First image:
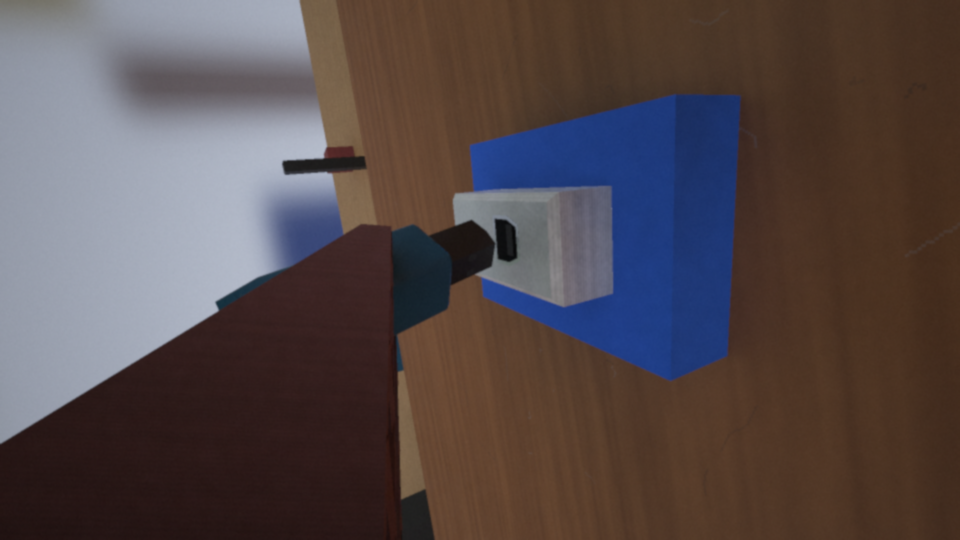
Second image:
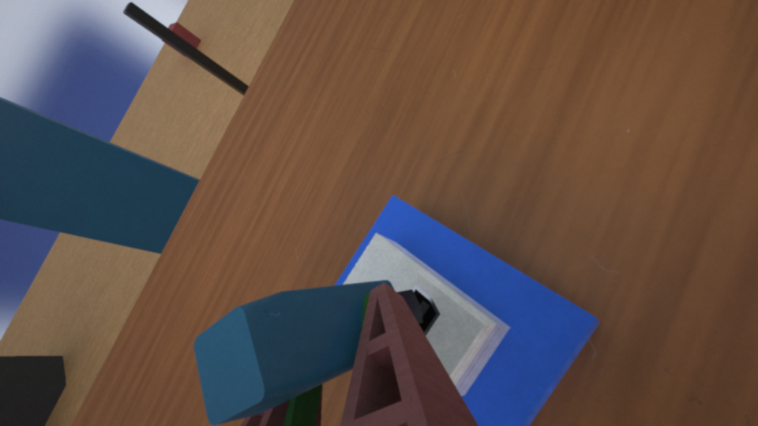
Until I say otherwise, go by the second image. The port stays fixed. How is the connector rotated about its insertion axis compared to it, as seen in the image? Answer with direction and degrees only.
clockwise 29 degrees

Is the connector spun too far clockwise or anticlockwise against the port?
clockwise

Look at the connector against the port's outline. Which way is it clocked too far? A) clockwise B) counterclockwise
A

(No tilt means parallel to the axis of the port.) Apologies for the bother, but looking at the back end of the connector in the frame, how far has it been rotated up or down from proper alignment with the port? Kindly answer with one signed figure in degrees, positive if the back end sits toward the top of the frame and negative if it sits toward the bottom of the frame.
-13°

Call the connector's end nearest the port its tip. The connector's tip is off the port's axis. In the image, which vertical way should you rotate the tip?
Down

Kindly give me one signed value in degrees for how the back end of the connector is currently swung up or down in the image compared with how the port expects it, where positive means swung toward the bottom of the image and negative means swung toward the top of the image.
+13°

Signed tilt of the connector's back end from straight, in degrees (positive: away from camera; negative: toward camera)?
-4°

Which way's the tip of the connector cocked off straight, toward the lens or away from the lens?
Away

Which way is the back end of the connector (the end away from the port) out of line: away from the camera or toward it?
Toward it
